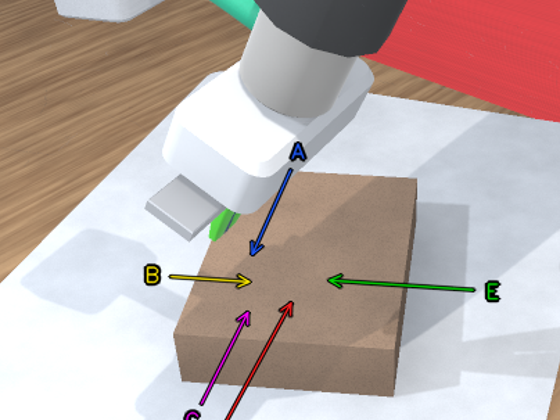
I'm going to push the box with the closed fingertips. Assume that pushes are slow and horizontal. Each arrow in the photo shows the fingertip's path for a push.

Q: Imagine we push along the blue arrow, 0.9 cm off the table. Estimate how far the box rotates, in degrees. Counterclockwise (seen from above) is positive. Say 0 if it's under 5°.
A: 21
